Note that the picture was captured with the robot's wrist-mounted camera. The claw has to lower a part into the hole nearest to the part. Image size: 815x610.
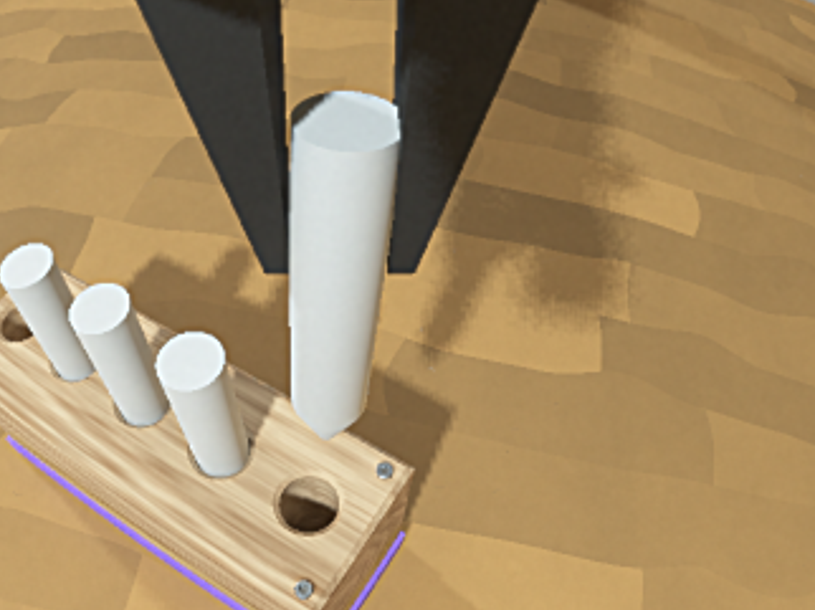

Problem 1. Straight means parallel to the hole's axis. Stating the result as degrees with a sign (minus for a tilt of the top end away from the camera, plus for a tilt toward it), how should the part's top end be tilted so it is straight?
+4°
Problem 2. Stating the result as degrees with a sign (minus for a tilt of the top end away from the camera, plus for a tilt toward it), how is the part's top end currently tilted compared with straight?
-4°
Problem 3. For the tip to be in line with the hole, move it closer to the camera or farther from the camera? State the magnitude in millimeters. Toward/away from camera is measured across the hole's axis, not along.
closer, 3.0 mm
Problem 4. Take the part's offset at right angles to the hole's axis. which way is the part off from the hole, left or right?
right
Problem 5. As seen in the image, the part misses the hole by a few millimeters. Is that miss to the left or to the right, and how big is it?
To the right, 5.3 mm
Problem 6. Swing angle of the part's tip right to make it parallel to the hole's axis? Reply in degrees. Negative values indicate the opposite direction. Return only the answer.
4
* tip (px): (326, 432)
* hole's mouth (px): (308, 501)
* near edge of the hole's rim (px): (311, 530)
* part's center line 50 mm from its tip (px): (338, 252)
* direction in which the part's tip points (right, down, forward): [-0.05, 0.50, 0.86]
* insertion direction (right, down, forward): [0.00, 0.44, 0.90]
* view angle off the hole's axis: 22°
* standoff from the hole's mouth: 29.6 mm
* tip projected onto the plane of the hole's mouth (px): (329, 488)
